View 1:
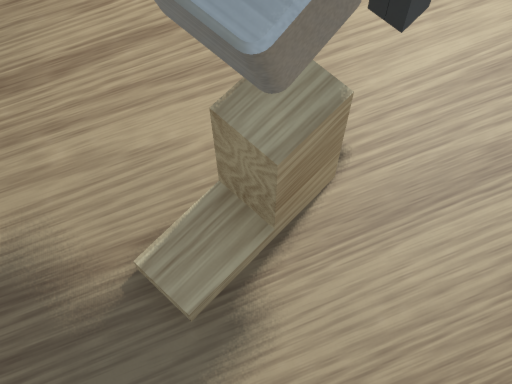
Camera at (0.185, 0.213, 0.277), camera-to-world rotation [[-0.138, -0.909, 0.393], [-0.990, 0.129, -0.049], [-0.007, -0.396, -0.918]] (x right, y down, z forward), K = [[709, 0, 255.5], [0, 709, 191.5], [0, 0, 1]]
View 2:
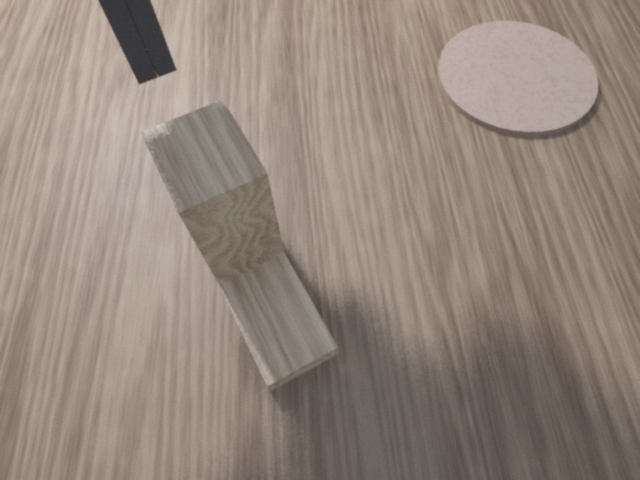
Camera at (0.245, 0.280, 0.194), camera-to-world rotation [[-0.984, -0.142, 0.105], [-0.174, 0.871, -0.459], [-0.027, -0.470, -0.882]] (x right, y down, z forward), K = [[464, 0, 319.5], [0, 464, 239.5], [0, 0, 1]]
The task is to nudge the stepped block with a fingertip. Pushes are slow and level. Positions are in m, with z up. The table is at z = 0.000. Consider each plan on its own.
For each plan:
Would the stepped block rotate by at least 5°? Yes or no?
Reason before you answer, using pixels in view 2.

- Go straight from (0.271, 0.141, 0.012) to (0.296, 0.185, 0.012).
Center of mass: (232, 225)
Path: (327, 160) to (255, 231)
The line of the push goes through the center of mass.
That leaves almost no lever to turn it.
Answer: No

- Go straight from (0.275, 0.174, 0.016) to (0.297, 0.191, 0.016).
Center of mass: (232, 225)
Path: (306, 211) to (248, 237)
The line of the push goes through the center of mass.
That leaves almost no lever to turn it.
Answer: No

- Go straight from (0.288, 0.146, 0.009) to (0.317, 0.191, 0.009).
Center of mass: (232, 225)
Path: (292, 167) to (208, 238)
Looking along the push, its line passes 0.015 m right of the center of mass.
Pushing on the right turns it counterclockwise.
Answer: Yes

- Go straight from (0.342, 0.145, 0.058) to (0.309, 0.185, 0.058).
Center of mass: (232, 225)
Path: (155, 77) to (204, 163)
The line of the push goes through the center of mass.
That leaves almost no lever to turn it.
Answer: No

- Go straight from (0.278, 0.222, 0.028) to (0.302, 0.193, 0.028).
Center of mass: (232, 225)
Path: (272, 300) to (232, 225)
The line of the push goes through the center of mass.
That leaves almost no lever to turn it.
Answer: No

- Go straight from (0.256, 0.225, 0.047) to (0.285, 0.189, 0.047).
Center of mass: (232, 225)
Path: (328, 300) to (268, 199)
Looking along the push, its line passes 0.016 m right of the center of mass.
Pushing on the right turns it counterclockwise.
Answer: Yes

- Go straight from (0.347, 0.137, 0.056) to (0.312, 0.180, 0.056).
Center of mass: (232, 225)
Path: (152, 66) to (199, 155)
The line of the push goes through the center of mass.
That leaves almost no lever to turn it.
Answer: No

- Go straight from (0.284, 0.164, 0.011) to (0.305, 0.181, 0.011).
Center of mass: (232, 225)
Path: (292, 196) to (239, 221)
Looking along the push, its line passes 0.012 m right of the center of mass.
Pushing on the right turns it counterclockwise.
Answer: Yes
